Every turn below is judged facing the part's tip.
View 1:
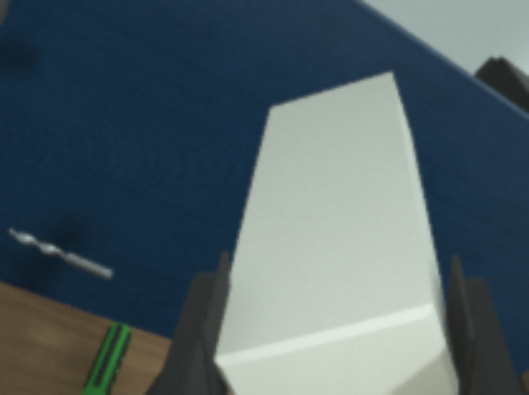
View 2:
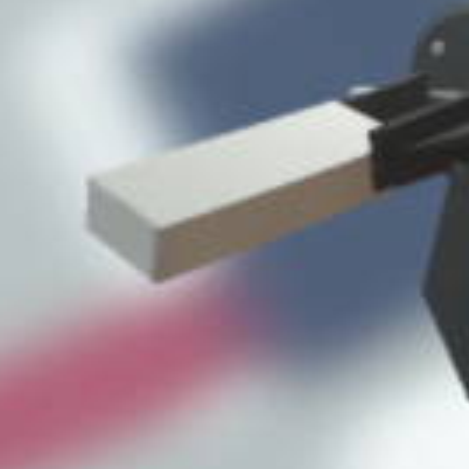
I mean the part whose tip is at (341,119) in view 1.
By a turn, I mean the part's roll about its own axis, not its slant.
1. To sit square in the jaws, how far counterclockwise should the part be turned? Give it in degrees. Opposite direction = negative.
19
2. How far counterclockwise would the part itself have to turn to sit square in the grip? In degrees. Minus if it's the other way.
19
